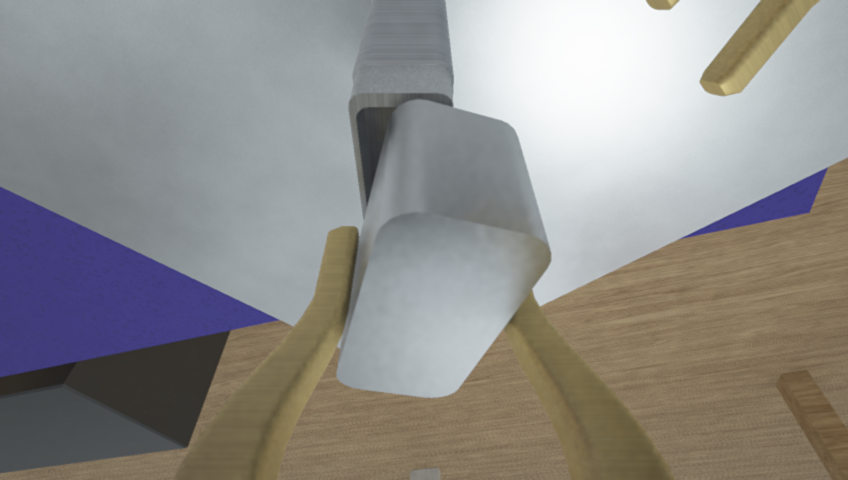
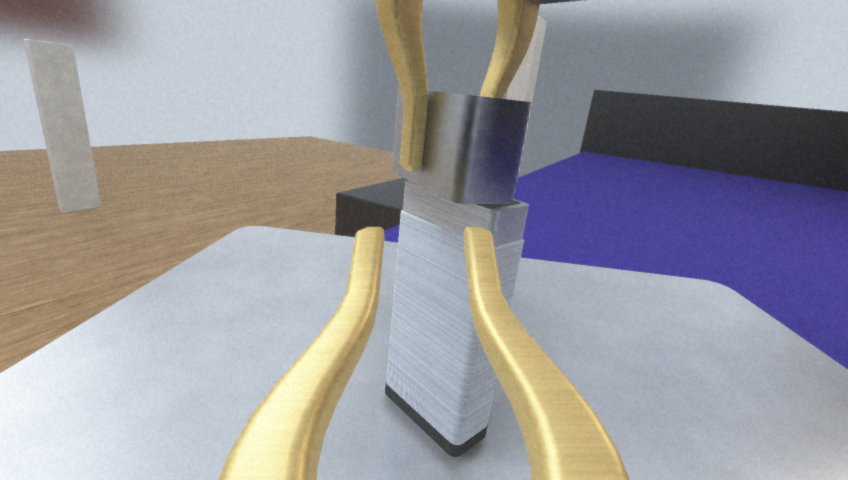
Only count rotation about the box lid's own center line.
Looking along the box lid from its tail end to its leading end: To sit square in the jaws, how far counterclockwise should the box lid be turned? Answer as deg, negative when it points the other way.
+16
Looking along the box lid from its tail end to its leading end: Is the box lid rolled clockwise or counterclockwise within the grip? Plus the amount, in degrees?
16 degrees clockwise
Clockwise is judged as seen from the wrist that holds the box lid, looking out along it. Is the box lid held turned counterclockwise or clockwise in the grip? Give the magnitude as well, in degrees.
16 degrees clockwise
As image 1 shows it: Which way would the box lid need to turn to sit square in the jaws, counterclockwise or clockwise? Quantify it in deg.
16 degrees counterclockwise
